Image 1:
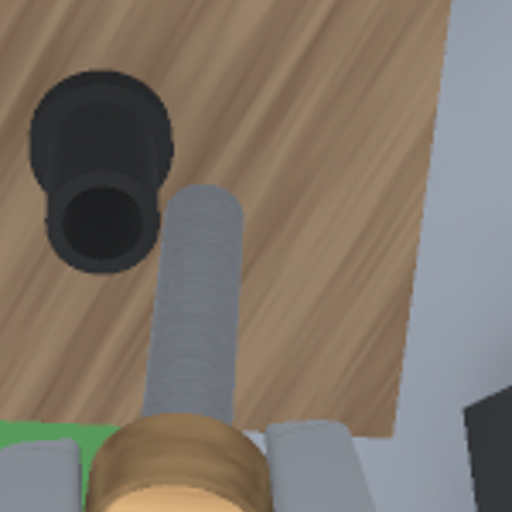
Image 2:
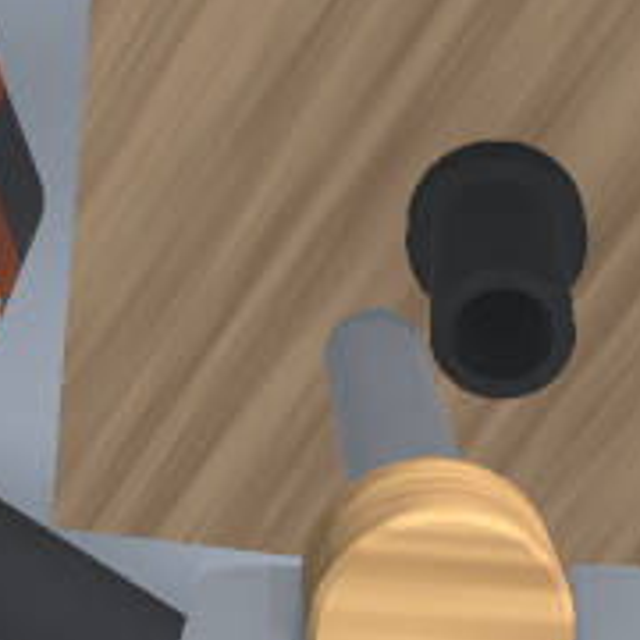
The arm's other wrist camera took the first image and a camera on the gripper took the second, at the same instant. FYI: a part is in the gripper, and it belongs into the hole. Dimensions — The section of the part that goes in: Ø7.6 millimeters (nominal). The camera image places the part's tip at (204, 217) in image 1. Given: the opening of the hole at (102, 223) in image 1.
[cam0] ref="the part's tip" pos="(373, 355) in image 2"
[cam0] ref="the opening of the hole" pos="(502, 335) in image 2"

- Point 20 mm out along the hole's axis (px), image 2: (510, 465)
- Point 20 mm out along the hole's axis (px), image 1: (104, 323)
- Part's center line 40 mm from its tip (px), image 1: (180, 495)
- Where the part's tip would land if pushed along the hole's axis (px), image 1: (203, 208)

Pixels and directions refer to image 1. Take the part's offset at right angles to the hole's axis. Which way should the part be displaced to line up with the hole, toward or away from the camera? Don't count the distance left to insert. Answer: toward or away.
away

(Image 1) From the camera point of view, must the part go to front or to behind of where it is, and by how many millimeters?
To behind, 0.8 mm
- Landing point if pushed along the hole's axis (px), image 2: (374, 344)

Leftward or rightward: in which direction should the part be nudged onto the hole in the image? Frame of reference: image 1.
Leftward

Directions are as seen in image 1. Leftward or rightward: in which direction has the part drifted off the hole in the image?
Rightward

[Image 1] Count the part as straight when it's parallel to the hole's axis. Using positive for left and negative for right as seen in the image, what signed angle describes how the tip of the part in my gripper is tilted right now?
-6.2°

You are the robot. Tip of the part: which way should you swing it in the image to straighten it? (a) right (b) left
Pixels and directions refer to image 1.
b
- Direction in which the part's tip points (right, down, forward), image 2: [-0.11, -0.32, 0.94]

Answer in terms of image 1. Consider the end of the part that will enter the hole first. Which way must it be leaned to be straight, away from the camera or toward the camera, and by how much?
Away from the camera, 7.4°
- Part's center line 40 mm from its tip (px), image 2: (429, 583)

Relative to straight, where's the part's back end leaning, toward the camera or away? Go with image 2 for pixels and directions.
It's leaning toward the camera.
